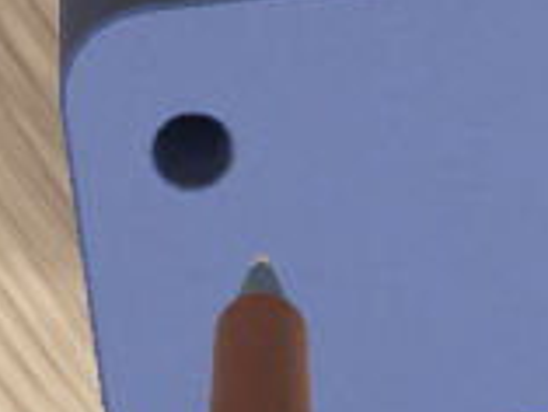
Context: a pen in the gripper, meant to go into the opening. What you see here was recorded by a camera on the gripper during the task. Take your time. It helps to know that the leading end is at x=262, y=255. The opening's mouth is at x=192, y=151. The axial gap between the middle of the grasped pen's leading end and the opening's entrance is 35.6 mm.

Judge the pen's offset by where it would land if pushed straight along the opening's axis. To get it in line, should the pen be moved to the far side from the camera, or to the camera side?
To the far side from the camera, 2 mm.
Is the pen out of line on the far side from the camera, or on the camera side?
On the camera side, 2 mm.
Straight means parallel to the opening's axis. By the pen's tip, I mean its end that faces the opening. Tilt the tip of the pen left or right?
Left
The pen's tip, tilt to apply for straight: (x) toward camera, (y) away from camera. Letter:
x
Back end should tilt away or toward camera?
away
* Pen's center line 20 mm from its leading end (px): x=261, y=337
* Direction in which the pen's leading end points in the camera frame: [0.00, -0.27, 0.96]
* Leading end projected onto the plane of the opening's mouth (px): x=232, y=123
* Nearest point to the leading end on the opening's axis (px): x=215, y=287
